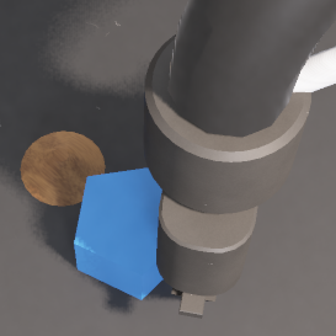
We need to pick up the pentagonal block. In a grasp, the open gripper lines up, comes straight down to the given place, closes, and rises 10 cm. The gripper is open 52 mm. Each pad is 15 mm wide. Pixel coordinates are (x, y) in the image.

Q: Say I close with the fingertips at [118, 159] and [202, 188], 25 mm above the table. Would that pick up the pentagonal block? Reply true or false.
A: false
